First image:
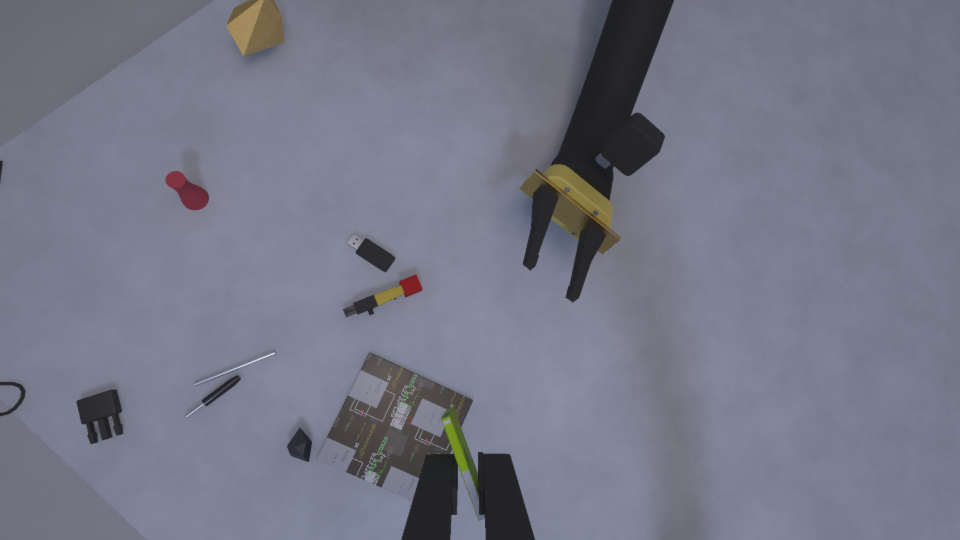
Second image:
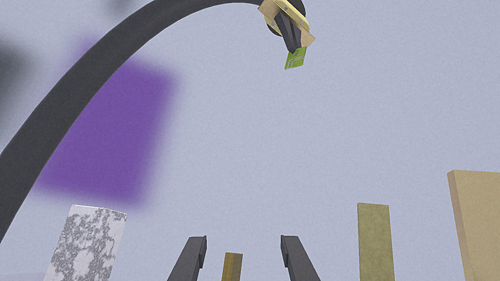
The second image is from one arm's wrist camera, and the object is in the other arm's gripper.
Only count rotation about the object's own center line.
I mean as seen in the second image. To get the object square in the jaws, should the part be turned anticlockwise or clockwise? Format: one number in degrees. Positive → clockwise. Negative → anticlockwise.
-21

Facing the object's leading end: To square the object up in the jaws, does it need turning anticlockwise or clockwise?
Anticlockwise

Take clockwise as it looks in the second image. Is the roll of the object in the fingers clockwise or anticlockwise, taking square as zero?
Clockwise
